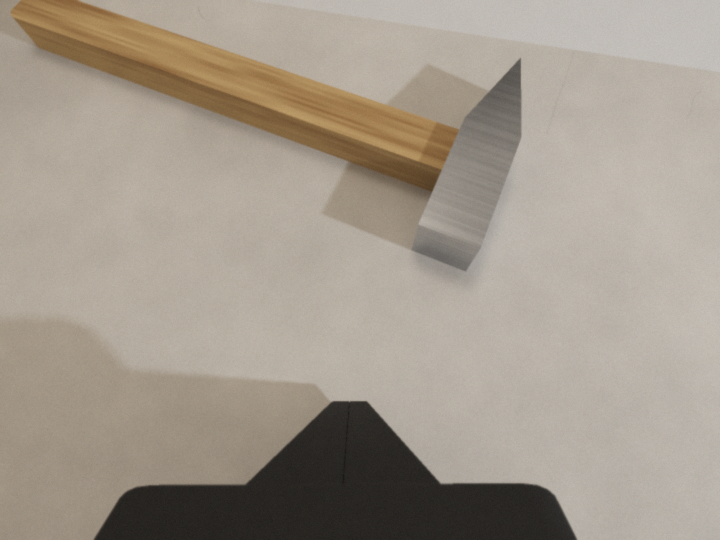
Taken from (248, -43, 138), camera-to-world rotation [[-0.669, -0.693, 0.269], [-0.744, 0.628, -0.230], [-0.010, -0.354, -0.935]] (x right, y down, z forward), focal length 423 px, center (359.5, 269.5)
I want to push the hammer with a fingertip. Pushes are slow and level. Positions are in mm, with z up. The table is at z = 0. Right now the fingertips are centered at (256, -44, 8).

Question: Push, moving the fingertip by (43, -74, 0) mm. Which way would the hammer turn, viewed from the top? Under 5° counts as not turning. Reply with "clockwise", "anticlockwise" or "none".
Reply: none

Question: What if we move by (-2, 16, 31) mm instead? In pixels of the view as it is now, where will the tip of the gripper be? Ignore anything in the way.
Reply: (296, 459)

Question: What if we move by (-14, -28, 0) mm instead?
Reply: (450, 377)

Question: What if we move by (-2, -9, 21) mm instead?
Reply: (378, 385)

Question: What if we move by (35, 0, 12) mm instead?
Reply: (268, 310)
